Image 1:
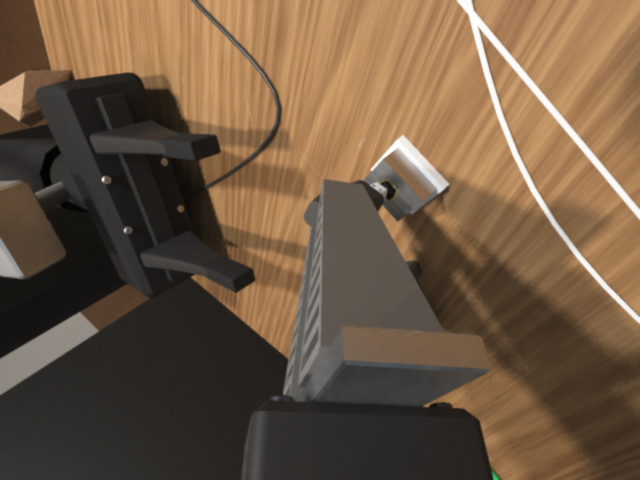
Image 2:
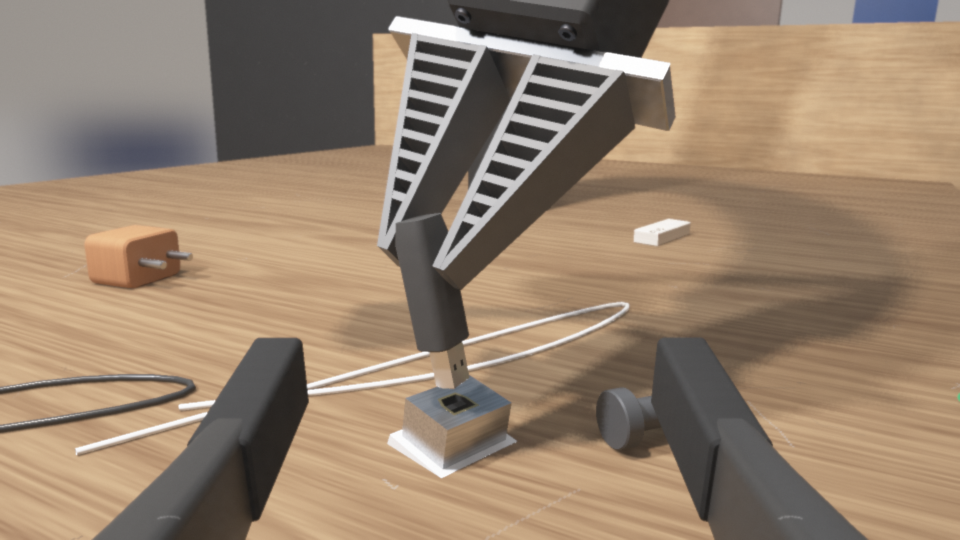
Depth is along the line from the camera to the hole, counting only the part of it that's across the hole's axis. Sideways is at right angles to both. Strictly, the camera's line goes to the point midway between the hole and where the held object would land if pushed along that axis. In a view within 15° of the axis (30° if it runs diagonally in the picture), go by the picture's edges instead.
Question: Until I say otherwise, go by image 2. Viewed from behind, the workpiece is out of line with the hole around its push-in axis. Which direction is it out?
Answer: Counterclockwise
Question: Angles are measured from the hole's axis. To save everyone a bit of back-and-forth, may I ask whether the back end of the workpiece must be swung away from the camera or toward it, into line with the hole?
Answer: Toward
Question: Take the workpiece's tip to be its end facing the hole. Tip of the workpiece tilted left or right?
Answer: Right
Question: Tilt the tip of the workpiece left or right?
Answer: Left
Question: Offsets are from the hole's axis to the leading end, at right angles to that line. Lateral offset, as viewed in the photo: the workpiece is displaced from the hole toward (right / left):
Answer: Left
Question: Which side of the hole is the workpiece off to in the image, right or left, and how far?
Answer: Left, 2.0 mm
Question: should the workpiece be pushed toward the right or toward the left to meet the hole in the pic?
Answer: toward the right
